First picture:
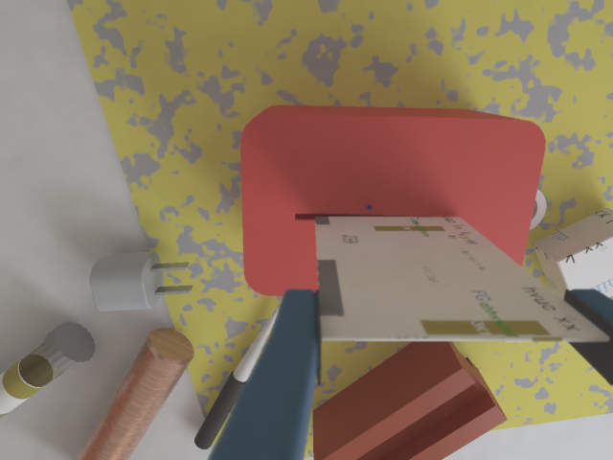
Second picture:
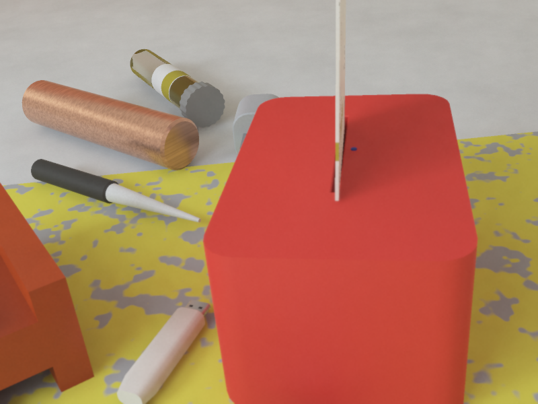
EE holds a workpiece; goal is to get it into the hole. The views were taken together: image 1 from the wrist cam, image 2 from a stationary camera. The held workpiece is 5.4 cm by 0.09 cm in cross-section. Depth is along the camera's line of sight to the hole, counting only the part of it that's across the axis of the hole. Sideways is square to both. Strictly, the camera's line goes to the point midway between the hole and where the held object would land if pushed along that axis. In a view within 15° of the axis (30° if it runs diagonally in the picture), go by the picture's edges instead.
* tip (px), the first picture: [387, 217]
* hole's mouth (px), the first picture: [368, 218]
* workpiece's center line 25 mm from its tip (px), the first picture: [400, 238]
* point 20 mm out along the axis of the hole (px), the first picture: [376, 236]
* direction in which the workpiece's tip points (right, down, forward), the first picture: [0.01, -0.29, 0.96]
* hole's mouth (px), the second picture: [340, 149]
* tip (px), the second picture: [340, 158]
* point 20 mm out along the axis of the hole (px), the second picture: [338, 91]
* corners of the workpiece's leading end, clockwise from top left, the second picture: [341, 125], [344, 125], [338, 198], [335, 198]
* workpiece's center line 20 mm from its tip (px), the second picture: [340, 98]
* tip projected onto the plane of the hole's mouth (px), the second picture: [340, 159]
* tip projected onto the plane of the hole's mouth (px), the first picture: [386, 217]
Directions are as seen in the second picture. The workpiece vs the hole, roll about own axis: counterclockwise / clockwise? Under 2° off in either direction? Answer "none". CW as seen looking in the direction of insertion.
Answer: none
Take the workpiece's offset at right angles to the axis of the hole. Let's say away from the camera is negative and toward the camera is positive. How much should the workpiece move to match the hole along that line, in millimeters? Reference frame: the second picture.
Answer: -7 mm
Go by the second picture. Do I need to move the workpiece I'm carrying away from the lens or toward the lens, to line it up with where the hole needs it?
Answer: I need to move it away from the lens.
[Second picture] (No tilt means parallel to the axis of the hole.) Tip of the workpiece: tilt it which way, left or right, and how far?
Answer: 2° to the right
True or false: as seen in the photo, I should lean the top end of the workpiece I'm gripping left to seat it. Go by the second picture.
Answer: True
